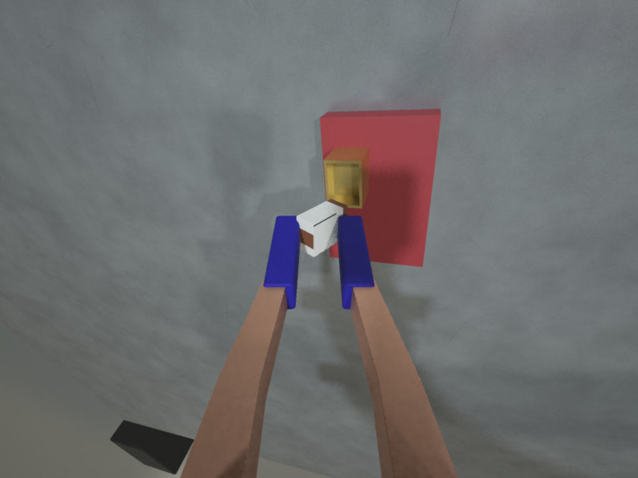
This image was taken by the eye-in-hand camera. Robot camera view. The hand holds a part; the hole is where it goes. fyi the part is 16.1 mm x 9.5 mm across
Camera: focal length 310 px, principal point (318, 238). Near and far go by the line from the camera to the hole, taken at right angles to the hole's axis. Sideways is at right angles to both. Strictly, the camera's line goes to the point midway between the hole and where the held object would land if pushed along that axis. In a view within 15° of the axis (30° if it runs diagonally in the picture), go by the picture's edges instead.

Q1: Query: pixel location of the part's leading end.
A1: (338, 217)
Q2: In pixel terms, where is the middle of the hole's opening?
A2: (343, 185)
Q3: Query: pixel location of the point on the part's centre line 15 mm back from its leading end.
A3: (316, 230)
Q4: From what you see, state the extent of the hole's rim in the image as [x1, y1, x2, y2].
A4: [326, 163, 359, 205]
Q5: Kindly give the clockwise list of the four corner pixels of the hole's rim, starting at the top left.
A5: (326, 163), (358, 163), (359, 205), (329, 204)
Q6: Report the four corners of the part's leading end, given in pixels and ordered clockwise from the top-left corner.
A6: (331, 198), (347, 205), (346, 236), (330, 229)
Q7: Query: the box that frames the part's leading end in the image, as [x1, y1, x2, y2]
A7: [330, 198, 347, 236]
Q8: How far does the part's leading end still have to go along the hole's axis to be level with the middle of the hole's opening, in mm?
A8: 33 mm
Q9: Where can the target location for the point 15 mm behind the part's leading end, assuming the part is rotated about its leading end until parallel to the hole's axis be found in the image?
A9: (330, 234)
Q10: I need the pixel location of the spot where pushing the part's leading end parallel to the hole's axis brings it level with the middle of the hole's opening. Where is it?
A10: (353, 189)
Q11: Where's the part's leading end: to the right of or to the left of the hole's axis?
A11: right
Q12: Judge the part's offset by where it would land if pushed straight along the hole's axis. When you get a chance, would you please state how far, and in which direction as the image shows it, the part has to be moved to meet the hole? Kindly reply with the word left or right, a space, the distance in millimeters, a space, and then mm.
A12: left 6 mm
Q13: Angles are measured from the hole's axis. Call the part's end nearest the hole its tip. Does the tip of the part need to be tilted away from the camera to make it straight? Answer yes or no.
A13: yes
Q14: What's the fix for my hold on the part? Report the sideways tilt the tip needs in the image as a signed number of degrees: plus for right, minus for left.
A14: -23.7°
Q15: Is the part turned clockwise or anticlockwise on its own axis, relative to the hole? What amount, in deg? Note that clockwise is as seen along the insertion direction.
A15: 4.7 degrees clockwise
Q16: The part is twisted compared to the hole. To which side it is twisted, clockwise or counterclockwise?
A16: Clockwise
